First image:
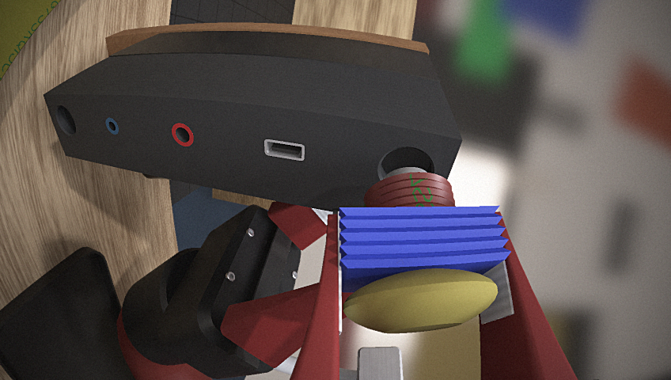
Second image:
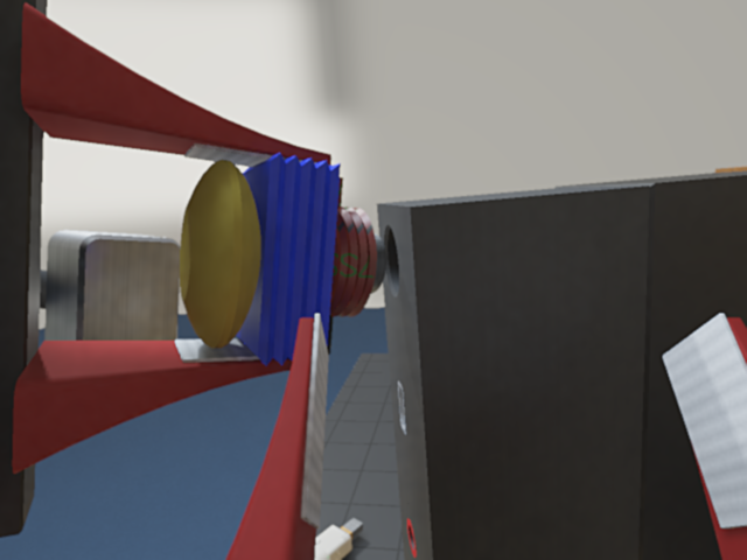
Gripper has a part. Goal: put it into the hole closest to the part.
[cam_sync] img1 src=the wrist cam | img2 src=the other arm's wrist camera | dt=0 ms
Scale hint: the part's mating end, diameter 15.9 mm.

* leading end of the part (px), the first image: (405, 180)
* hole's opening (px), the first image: (406, 171)
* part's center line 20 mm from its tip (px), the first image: (414, 240)
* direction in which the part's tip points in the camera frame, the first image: [0.00, -0.85, 0.52]
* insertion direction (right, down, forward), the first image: [0.18, -0.63, 0.75]
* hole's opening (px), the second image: (391, 261)
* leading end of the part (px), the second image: (372, 263)
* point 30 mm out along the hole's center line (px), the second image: (273, 273)
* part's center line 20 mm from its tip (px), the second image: (297, 259)
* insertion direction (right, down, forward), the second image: [0.98, -0.11, 0.15]
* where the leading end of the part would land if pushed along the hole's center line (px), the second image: (391, 261)
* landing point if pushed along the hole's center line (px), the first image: (405, 171)
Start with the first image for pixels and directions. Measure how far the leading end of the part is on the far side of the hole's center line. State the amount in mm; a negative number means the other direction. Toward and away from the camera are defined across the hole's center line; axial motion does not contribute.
0.1
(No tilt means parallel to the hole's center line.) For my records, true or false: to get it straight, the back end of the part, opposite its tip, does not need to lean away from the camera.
True
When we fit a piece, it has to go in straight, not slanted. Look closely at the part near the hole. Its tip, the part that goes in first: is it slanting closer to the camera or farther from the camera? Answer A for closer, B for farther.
A
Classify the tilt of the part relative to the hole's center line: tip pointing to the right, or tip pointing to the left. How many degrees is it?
6° left
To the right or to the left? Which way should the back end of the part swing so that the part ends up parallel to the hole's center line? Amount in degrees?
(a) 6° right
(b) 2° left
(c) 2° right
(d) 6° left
d
